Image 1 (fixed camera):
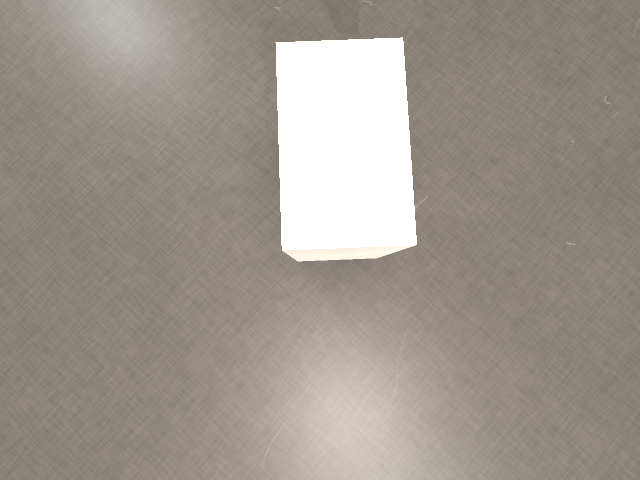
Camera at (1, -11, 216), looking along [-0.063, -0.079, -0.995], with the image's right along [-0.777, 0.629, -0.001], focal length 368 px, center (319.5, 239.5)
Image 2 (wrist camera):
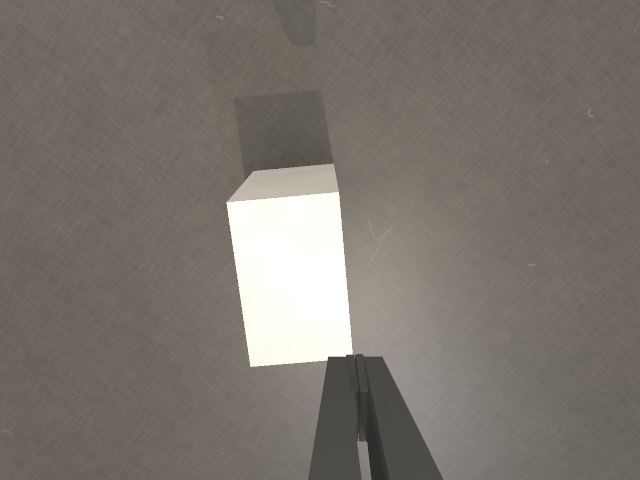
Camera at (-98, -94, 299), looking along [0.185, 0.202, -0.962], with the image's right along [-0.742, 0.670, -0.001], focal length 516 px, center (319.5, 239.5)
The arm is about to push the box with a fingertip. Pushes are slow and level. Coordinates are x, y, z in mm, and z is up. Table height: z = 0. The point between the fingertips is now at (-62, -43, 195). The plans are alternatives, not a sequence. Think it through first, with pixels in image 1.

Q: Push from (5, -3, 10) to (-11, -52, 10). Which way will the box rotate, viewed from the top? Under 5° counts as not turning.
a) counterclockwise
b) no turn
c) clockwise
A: Center of mass: (338, 175)
Path: (323, 292) to (290, 207)
Looking along the push, its line passes 27 mm left of the center of mass.
Pushing on the left turns it clockwise.
Answer: c

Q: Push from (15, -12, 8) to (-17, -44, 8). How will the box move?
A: Center of mass: (338, 175)
Path: (299, 291) to (307, 211)
Looking along the push, its line passes 14 mm left of the center of mass.
Pushing on the left turns it clockwise.
Answer: It slides, and turns clockwise by about 15° (seen from above).
